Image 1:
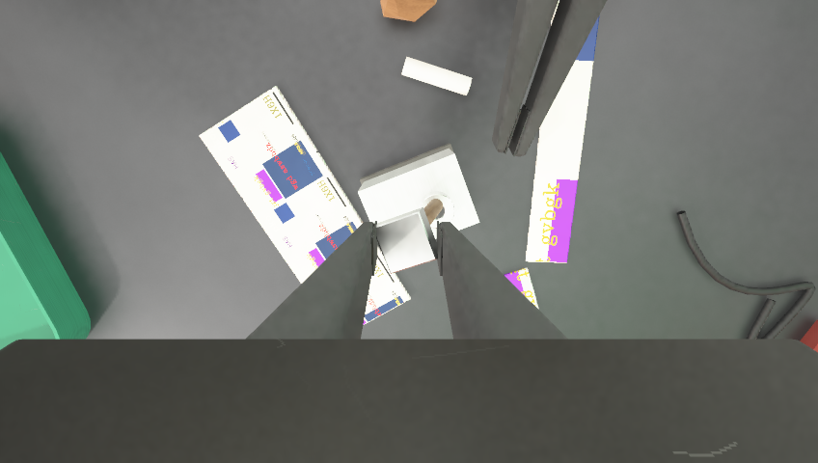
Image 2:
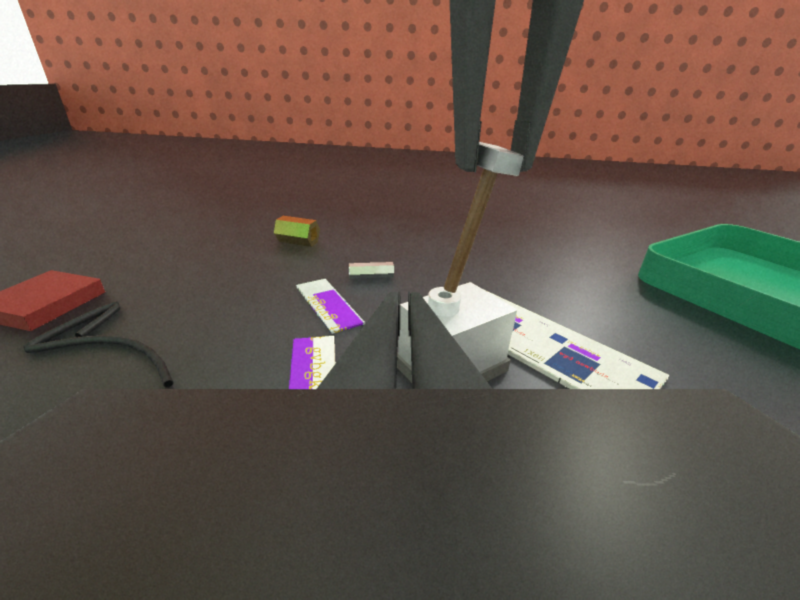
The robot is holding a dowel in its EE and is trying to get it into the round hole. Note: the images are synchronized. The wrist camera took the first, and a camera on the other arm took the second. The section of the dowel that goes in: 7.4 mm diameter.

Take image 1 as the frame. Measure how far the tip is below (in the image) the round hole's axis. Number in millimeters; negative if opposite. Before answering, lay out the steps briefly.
Tip at (436, 205), round hole at (437, 211)
Gap along the axis ≈ 5.5 mm
Pushed straight in, it lands at (435, 203)
Its miss has a component of 7.9 px toward the top of the picture
Scale that way ≈ 1.84 px/mm
Offset = 7.9 / 1.84 = 4.3 mm
=> -4.3

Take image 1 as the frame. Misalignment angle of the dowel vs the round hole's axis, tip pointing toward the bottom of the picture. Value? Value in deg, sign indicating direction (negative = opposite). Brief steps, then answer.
Tip at (436, 205)
50 mm back along its center line: (417, 227)
If it were straight, that would be at (442, 228)
The difference has a component of 1.1 px toward the top of the picture
At about 2.31 px/mm, that's 1.1 / 2.31 = 0.5 mm
Its rear end leans asin(0.5 / 50) = 1° that way, so its tip points toward the bottom of the picture
=> 1

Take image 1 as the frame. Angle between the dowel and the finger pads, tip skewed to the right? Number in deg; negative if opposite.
12

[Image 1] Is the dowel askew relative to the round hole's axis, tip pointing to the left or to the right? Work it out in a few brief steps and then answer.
Tip at (436, 205)
50 mm back along its center line: (417, 227)
If it were straight, that would be at (442, 228)
The difference has a component of 24.9 px to the left
At about 2.38 px/mm, that's 24.9 / 2.38 = 10.5 mm
Its rear end leans asin(10.5 / 50) = 12° that way, so its tip points to the right
=> right

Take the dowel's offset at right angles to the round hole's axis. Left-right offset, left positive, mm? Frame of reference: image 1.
1.0 mm

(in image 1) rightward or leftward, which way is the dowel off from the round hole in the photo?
leftward

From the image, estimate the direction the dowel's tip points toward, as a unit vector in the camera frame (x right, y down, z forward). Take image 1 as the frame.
[0.21, -0.24, 0.95]

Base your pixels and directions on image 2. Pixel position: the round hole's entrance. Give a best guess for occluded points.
(444, 294)

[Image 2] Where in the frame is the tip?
(449, 289)

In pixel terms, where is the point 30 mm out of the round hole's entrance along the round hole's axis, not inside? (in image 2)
(450, 246)

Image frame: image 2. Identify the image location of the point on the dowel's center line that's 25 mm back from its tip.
(463, 248)

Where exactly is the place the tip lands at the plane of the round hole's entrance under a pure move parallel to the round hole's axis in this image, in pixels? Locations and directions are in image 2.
(448, 298)
